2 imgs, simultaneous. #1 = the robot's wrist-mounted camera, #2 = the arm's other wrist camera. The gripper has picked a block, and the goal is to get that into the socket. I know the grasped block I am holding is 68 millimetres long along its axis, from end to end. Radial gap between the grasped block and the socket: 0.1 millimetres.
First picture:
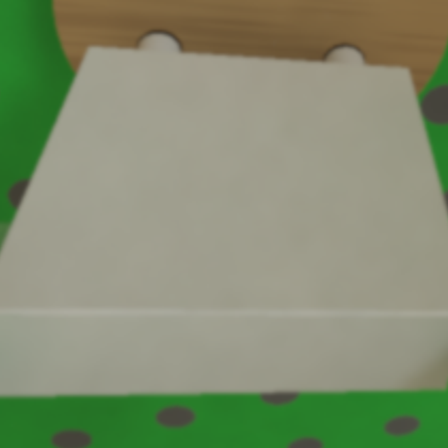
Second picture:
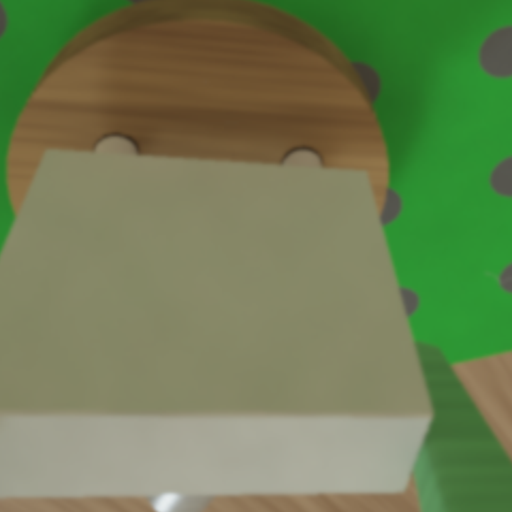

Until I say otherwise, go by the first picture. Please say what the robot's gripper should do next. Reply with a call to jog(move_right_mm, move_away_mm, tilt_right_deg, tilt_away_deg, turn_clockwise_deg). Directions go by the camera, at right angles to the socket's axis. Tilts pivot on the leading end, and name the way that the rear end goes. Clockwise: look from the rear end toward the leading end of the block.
jog(0.0, 0.0, 0, 0, 0)
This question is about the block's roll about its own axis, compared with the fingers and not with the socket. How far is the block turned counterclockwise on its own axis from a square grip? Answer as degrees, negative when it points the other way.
0
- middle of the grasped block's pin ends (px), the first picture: (253, 55)
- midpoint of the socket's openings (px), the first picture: (253, 55)
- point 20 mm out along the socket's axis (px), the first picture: (250, 115)
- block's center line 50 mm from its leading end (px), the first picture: (242, 244)
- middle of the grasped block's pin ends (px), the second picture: (211, 158)
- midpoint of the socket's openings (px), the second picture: (211, 158)
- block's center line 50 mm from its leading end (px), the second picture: (199, 346)
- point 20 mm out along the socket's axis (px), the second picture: (207, 218)
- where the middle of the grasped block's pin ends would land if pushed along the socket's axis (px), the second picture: (211, 158)
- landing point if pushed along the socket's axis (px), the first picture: (253, 55)
